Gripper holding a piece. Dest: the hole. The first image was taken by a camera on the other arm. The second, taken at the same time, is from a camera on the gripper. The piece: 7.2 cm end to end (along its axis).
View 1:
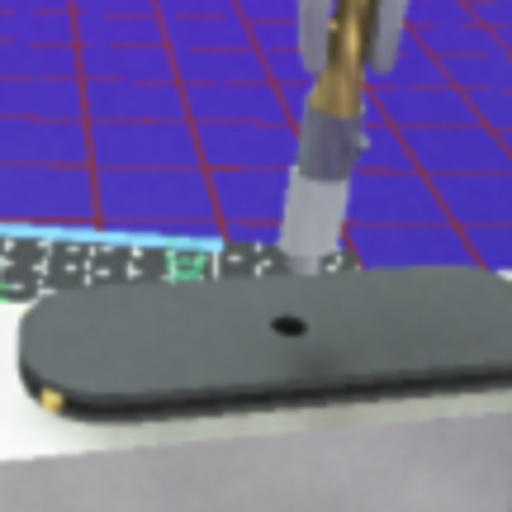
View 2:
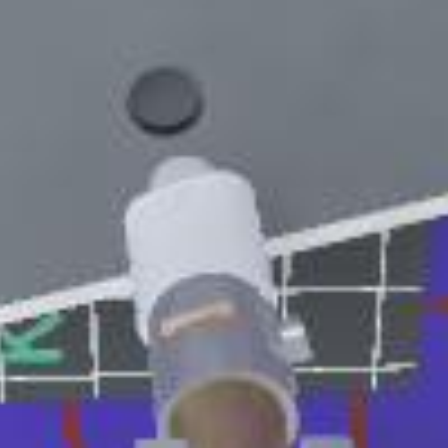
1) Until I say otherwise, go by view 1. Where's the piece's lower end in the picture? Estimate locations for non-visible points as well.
[303, 266]

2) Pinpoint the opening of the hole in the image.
[289, 326]

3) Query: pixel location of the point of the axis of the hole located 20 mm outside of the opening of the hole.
[300, 252]

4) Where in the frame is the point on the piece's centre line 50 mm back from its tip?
[343, 62]

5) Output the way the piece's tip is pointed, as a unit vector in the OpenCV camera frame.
[-0.11, 0.82, 0.57]

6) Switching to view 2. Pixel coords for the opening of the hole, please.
[165, 102]

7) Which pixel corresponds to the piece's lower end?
[185, 185]

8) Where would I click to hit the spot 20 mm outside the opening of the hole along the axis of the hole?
[175, 188]

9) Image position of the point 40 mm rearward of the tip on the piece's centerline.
[226, 421]

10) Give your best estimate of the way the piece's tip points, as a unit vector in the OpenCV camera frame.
[-0.09, -0.60, 0.80]

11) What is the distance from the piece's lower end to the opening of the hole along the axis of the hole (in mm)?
17.1 mm

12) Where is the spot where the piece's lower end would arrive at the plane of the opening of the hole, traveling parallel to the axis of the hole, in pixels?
[175, 112]

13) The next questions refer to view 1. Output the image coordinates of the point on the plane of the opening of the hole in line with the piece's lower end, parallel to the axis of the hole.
[294, 329]

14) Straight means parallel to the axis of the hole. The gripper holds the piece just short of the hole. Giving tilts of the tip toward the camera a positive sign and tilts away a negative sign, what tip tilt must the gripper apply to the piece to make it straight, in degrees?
+2°

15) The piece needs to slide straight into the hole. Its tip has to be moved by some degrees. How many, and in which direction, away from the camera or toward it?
2 degrees, toward the camera.

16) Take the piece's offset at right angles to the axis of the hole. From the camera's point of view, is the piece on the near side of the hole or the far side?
The near side.

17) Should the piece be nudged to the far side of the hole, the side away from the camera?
Yes

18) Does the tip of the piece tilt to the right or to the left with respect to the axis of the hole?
Left

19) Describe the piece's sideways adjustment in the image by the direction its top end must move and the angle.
Left, 2°
